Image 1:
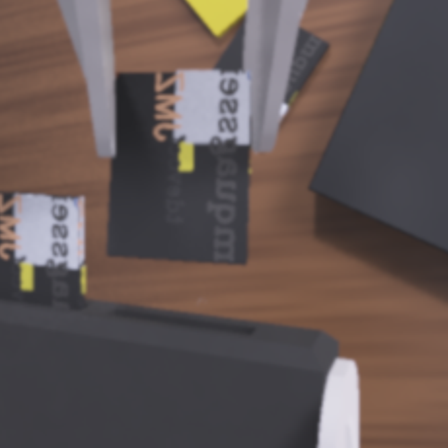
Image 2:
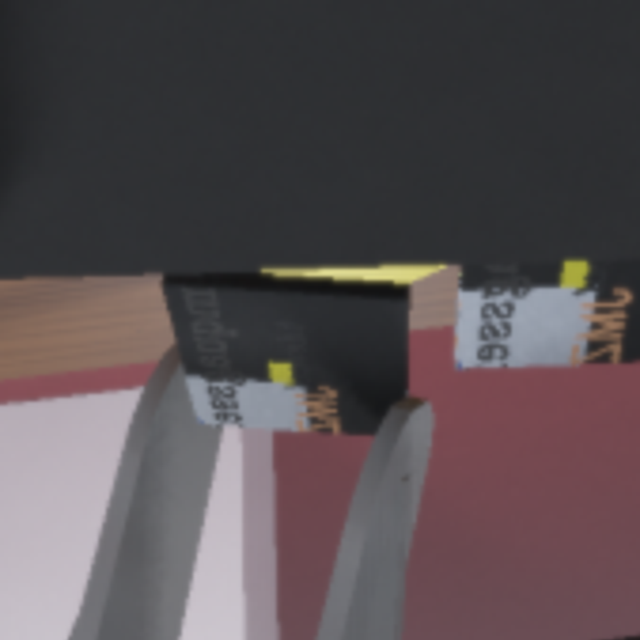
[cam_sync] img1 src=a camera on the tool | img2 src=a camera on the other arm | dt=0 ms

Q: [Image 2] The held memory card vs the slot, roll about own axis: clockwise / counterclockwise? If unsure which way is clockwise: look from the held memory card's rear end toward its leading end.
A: counterclockwise
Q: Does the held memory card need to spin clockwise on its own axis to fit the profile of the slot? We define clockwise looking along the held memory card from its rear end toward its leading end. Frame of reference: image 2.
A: yes
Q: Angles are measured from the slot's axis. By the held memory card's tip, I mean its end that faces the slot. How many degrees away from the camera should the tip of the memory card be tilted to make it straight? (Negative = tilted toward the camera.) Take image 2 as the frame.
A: 10°
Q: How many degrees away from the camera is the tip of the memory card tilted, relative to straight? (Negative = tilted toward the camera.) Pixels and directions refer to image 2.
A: -10°
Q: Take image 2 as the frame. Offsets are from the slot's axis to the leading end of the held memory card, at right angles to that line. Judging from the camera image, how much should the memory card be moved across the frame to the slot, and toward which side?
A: 1.8 mm toward the left
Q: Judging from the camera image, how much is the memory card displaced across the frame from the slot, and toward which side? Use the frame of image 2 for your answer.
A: 1.8 mm toward the right
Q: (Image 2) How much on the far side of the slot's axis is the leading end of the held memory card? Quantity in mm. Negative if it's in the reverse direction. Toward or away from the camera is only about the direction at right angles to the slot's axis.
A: 2.5
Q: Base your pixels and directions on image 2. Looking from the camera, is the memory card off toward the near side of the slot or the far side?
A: Far side
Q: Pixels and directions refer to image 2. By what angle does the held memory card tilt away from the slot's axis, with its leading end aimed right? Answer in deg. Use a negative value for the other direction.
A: -2
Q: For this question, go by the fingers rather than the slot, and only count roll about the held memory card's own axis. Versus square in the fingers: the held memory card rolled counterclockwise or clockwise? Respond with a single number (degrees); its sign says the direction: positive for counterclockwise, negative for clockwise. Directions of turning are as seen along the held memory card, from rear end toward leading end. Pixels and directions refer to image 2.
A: -16
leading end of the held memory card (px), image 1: (175, 260)
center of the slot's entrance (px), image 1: (179, 321)
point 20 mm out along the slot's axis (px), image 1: (178, 200)
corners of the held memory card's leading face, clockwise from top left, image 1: (105, 256), (110, 255), (247, 264), (245, 265)
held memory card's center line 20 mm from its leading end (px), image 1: (179, 141)
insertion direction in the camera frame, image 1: [0.00, 1.00, 0.06]
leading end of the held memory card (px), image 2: (285, 282)
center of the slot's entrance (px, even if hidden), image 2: (262, 238)
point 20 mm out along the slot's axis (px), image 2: (273, 372)
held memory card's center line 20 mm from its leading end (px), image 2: (297, 376)
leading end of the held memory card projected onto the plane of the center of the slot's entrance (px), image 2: (281, 217)
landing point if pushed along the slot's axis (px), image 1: (175, 315)
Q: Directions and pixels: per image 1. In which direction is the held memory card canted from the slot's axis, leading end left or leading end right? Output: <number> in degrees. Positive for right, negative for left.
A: -2
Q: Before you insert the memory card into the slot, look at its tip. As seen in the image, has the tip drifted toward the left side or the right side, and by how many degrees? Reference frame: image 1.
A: The left side, 2 degrees
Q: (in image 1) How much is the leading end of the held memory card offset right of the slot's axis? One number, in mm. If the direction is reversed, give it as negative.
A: -0.6
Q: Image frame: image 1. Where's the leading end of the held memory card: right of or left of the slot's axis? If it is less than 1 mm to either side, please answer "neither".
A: neither
